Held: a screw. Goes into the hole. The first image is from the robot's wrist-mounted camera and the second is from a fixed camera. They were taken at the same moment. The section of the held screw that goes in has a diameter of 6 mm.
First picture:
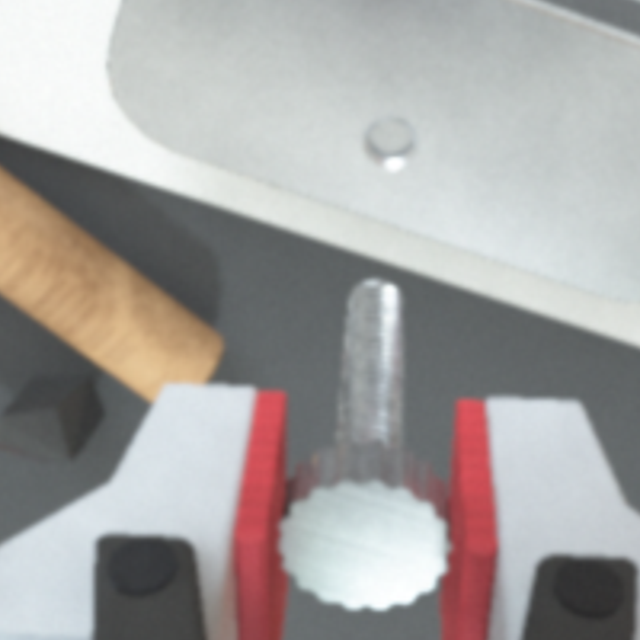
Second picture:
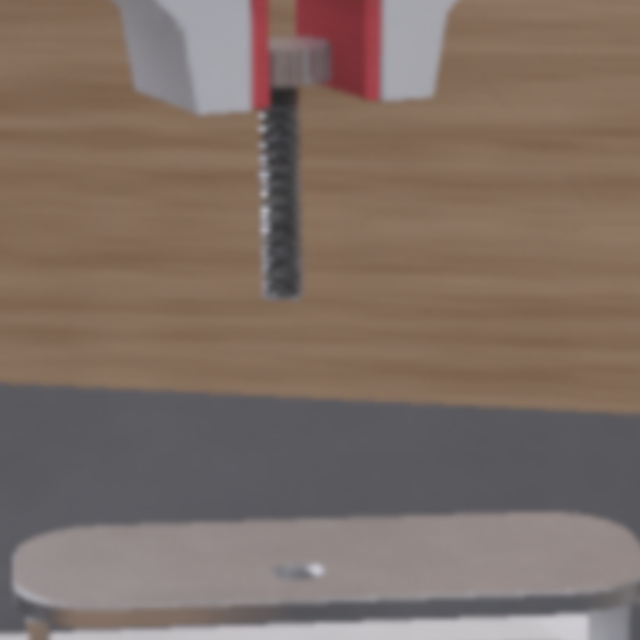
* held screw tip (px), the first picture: (376, 301)
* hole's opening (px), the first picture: (390, 142)
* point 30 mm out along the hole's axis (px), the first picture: (387, 259)
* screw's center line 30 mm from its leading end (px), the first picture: (366, 499)
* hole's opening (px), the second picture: (296, 571)
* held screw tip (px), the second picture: (283, 296)
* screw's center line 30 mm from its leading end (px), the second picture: (279, 83)
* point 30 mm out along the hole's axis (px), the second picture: (295, 371)
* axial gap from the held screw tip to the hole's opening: 41 mm
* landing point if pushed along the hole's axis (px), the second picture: (285, 569)
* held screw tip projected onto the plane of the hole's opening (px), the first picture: (383, 133)

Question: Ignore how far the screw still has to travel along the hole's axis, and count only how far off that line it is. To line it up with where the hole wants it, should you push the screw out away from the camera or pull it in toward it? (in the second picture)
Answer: Pull in

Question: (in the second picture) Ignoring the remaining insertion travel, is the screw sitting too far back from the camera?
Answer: Yes.

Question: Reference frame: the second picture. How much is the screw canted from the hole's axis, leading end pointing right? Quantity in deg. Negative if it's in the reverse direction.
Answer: 1

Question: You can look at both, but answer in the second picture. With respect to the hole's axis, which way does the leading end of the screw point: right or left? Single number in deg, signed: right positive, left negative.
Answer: 1
